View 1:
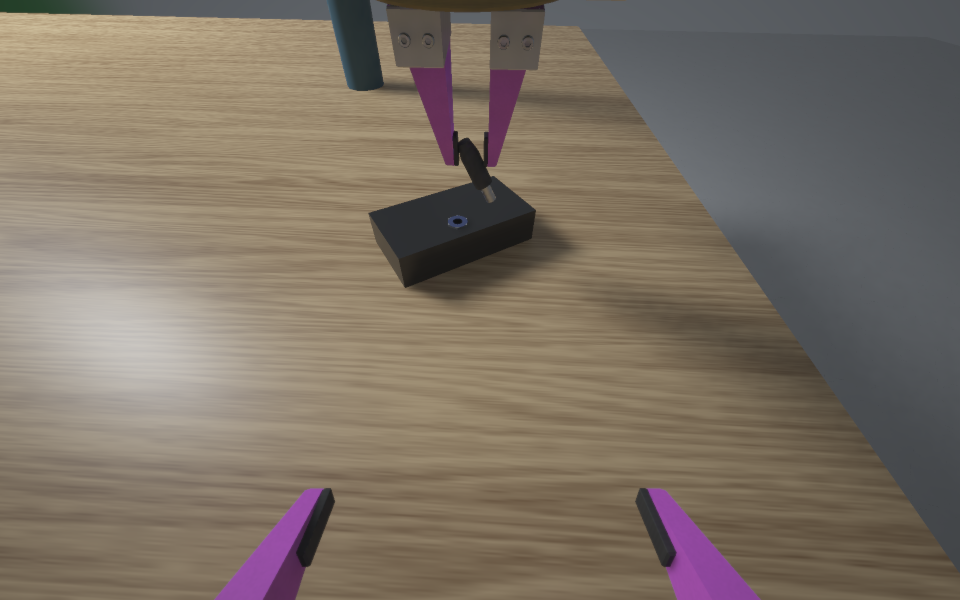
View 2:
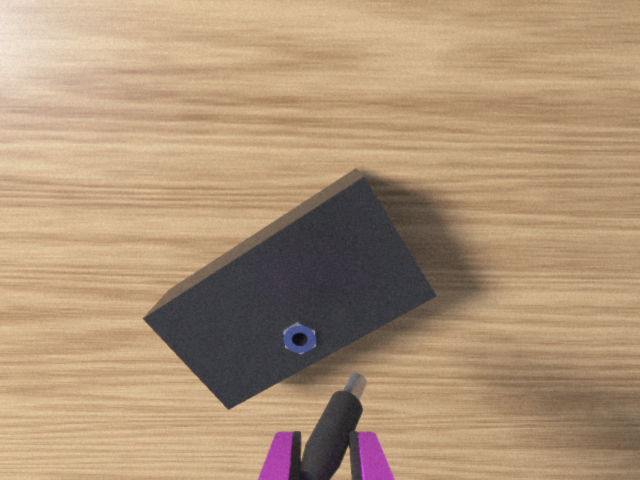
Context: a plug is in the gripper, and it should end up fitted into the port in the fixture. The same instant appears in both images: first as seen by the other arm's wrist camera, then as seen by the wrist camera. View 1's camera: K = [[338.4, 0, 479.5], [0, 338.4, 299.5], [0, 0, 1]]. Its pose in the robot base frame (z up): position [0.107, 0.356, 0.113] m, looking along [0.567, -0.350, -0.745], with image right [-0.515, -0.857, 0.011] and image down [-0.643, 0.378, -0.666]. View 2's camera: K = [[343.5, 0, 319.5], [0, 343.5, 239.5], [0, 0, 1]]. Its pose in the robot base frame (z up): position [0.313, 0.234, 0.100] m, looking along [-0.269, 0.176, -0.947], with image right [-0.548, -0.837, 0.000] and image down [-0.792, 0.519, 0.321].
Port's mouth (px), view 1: (457, 221)
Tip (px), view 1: (491, 200)
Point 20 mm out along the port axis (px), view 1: (456, 190)
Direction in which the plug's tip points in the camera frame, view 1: [0.41, 0.59, 0.69]
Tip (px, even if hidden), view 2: (359, 378)
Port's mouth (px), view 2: (299, 339)
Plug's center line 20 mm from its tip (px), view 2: (334, 429)
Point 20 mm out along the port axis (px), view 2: (296, 379)
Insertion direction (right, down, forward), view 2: [0.00, -0.32, 0.95]
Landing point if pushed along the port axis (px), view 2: (354, 346)
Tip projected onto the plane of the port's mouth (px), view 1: (490, 225)

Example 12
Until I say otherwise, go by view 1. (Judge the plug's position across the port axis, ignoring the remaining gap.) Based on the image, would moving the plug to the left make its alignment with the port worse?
No

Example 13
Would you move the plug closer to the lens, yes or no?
No

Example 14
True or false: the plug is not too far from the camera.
True

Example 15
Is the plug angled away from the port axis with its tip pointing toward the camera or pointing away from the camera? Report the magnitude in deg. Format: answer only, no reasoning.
Away, 1°

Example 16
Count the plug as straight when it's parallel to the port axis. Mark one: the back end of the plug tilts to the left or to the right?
left

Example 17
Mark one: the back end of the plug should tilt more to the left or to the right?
right
